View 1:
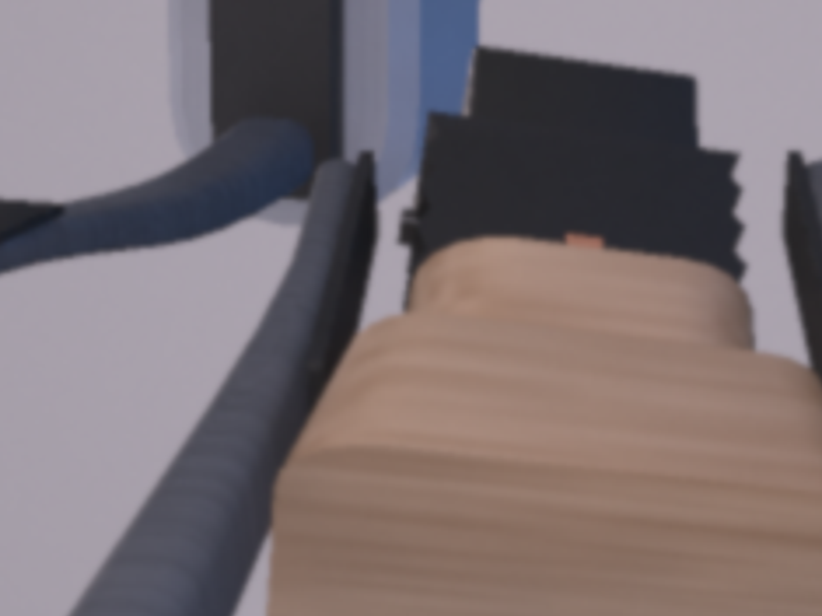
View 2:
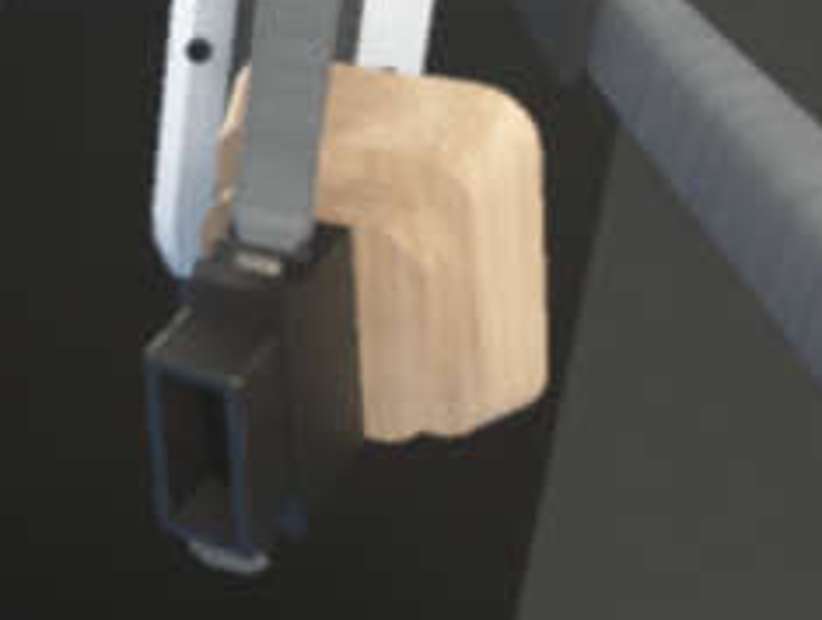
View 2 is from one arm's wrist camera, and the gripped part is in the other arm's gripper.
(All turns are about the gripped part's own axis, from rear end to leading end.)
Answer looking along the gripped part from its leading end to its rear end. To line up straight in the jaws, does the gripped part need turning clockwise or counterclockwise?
Clockwise

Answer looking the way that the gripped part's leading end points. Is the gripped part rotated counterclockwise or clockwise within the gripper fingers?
Clockwise

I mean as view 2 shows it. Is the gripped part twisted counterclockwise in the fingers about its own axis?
Yes
